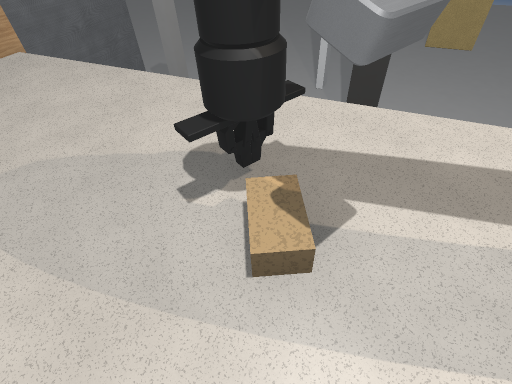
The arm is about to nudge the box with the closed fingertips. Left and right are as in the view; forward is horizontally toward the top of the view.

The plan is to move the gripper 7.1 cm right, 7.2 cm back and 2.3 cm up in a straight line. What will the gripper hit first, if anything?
The box
